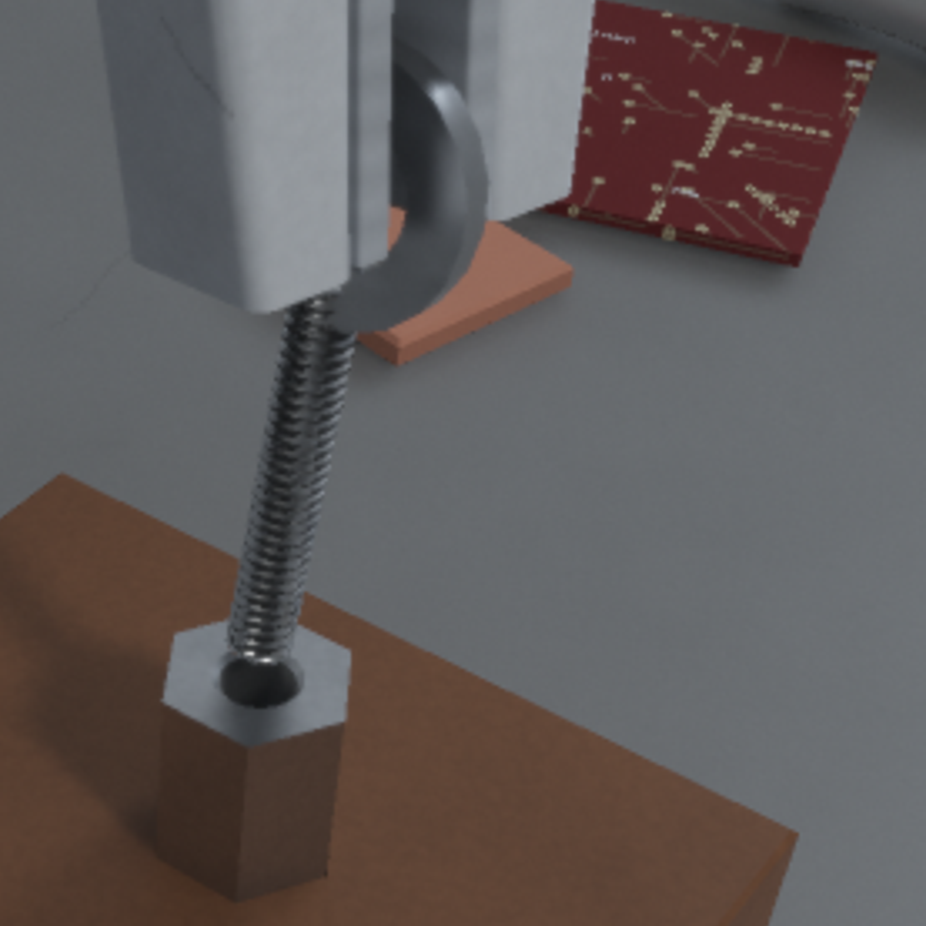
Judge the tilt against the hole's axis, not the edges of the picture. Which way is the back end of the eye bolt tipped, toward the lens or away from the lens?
Away from the lens

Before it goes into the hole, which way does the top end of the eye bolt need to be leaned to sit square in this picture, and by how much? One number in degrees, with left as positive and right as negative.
5°

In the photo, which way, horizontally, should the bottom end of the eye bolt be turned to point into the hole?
Right
